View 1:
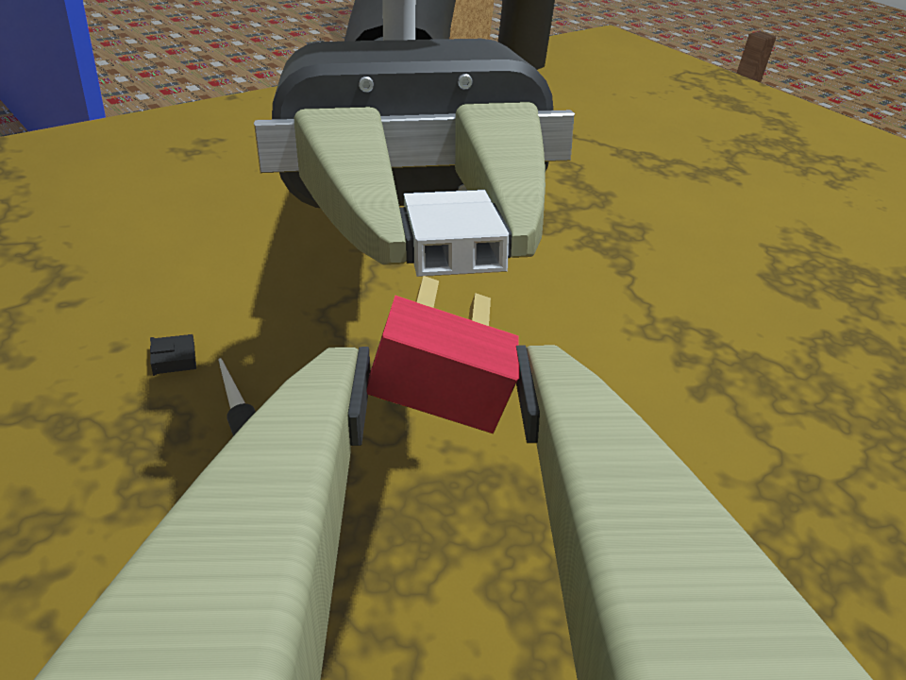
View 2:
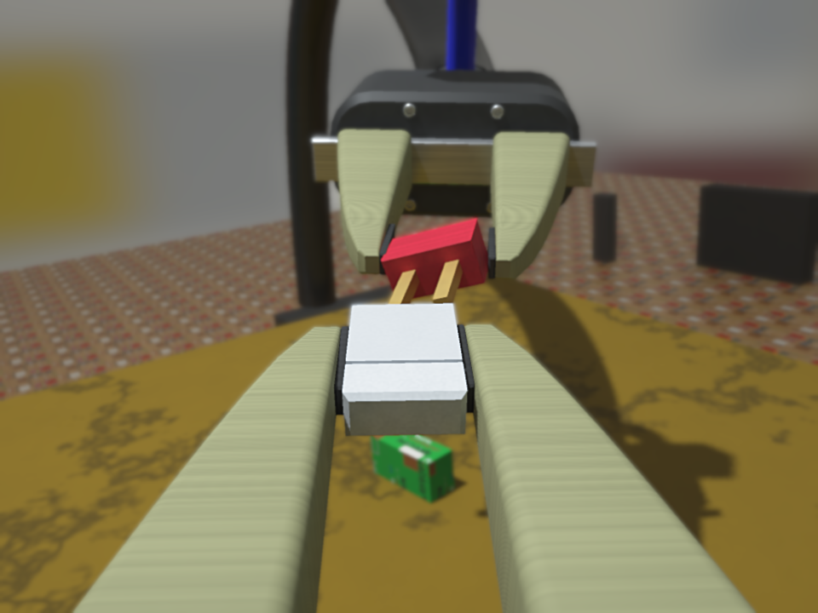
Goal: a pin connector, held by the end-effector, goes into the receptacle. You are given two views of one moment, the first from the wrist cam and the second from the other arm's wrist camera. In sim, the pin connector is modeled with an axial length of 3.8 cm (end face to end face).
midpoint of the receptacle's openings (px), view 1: (462, 256)
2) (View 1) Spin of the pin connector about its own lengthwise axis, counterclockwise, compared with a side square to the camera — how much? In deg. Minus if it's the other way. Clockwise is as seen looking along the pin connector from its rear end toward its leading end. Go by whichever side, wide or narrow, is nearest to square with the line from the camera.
-10
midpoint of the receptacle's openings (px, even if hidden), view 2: (402, 322)
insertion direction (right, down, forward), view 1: [-0.14, -0.48, 0.87]
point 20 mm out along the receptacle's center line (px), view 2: (401, 282)
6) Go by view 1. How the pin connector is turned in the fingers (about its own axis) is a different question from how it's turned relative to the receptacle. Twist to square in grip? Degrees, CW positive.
-18°
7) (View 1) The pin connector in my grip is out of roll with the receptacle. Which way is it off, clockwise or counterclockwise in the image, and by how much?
Clockwise, by 18°.
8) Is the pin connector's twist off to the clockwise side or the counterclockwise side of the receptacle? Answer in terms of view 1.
clockwise
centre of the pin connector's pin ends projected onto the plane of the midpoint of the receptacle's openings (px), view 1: (447, 271)
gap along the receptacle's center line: 12.4 mm
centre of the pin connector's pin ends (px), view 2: (417, 310)
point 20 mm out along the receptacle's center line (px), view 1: (476, 292)
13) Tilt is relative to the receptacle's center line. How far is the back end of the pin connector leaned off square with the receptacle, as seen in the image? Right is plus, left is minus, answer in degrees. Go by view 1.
-12°
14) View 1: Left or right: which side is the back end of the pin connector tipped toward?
Left
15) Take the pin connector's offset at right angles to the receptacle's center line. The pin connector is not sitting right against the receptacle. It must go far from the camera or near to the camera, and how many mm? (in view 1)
Near to the camera, by 2.3 mm.
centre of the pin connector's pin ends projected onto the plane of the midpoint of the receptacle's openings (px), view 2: (419, 336)
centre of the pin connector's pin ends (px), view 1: (454, 293)
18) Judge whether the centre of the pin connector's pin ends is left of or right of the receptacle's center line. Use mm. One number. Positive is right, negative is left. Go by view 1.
-4.6
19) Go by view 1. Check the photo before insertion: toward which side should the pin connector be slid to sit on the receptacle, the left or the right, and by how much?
The right, 4.6 mm
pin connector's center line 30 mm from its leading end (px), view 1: (443, 364)
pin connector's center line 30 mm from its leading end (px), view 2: (437, 259)
